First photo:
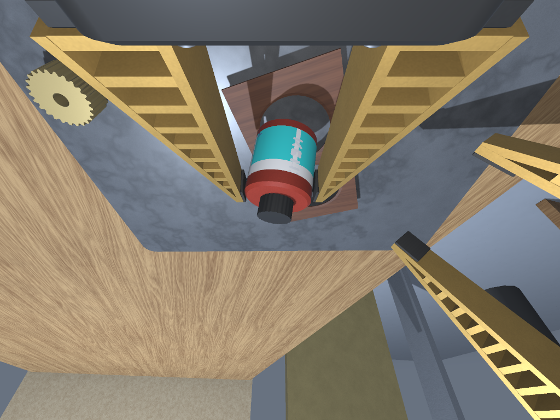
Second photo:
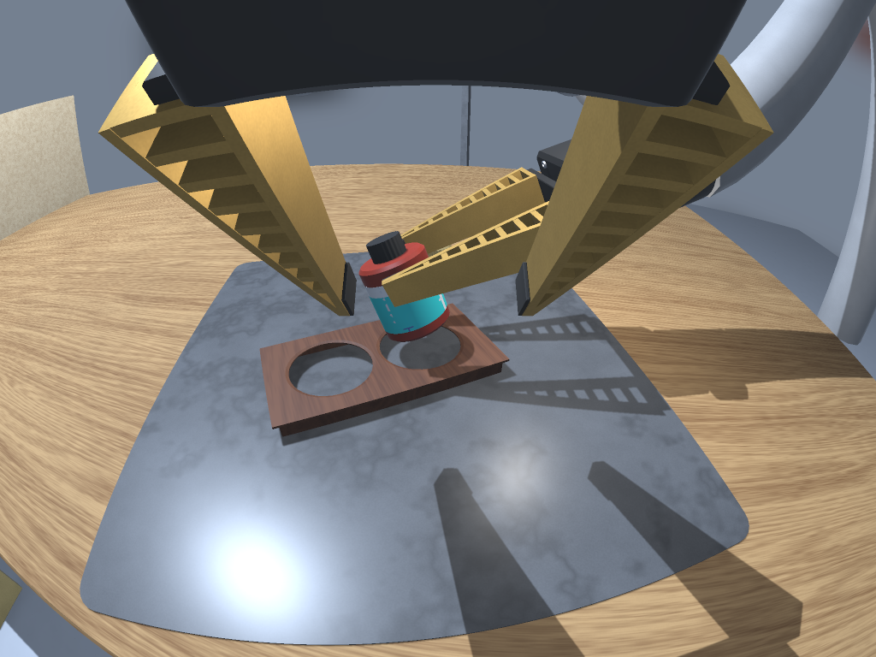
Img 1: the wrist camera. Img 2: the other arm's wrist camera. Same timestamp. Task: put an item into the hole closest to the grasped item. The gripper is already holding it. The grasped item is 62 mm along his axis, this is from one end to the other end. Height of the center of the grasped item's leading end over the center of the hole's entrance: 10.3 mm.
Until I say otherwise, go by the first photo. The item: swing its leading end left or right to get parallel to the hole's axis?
left

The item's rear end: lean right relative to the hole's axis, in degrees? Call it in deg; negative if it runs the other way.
-10

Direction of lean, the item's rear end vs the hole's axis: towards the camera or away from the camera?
away

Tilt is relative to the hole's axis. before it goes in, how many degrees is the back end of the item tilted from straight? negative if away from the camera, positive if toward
-19°
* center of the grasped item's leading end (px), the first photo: x=287, y=138
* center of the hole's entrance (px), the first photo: x=294, y=131
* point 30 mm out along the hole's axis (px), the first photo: x=296, y=155
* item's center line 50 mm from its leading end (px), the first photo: x=276, y=201
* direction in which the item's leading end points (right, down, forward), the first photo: [0.14, -0.91, 0.38]
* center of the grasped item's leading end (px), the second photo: x=419, y=324
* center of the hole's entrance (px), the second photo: x=420, y=343
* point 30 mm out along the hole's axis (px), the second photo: x=419, y=302
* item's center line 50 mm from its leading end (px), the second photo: x=389, y=255
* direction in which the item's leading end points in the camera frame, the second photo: [0.35, 0.84, 0.42]
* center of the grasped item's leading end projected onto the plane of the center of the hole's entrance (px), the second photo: x=419, y=337
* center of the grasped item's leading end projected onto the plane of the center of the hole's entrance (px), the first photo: x=286, y=131
